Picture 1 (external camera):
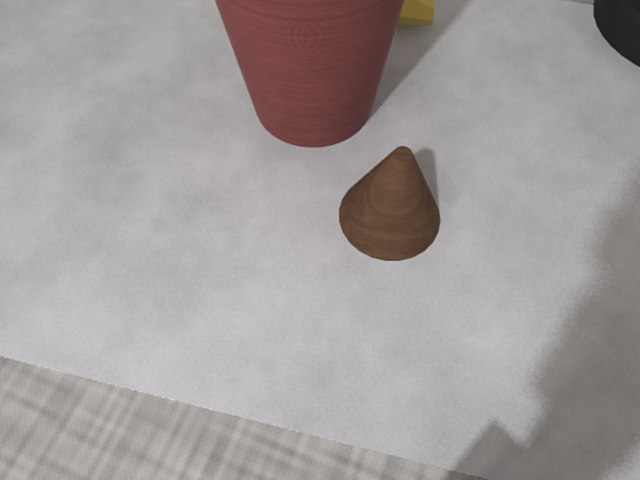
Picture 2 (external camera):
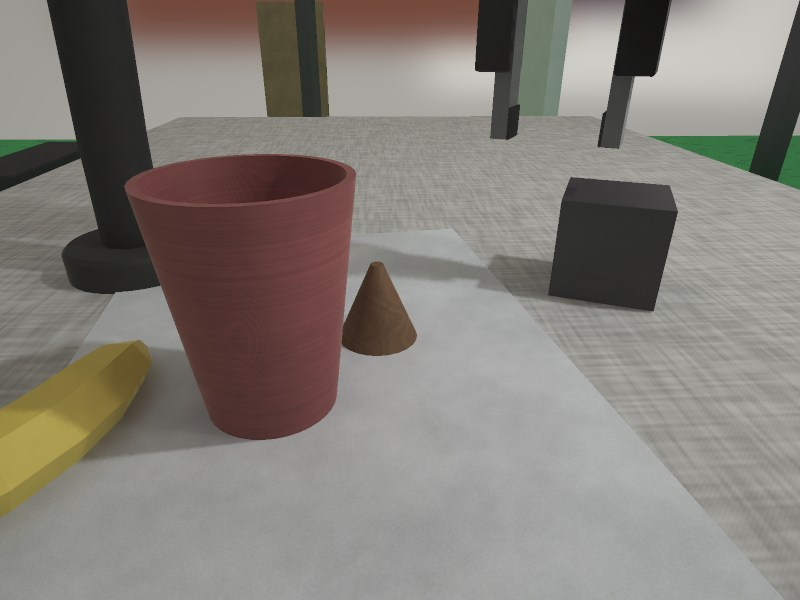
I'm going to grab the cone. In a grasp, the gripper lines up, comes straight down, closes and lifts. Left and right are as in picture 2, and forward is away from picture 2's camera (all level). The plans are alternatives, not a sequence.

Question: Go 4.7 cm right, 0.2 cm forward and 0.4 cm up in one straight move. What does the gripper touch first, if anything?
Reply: Nothing

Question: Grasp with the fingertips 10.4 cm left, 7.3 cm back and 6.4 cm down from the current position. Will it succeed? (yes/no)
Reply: yes

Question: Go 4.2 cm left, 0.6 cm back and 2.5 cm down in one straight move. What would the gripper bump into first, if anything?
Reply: Nothing

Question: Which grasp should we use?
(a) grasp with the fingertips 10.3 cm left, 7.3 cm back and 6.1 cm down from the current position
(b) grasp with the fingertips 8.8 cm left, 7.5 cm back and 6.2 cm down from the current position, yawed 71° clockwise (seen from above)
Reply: (a)

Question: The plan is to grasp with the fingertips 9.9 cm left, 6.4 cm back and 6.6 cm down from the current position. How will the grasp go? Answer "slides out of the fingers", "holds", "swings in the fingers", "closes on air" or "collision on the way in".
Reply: slides out of the fingers

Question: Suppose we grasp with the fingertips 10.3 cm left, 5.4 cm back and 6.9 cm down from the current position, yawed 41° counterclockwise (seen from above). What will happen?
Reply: The fingers miss it, and close on air.

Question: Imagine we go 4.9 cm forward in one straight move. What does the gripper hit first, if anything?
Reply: Nothing

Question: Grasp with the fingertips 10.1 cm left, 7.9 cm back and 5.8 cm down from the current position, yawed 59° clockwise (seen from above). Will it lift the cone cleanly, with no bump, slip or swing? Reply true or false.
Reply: true

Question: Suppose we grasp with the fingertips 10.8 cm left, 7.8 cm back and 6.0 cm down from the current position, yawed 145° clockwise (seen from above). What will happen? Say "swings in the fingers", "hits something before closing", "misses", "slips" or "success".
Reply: hits something before closing
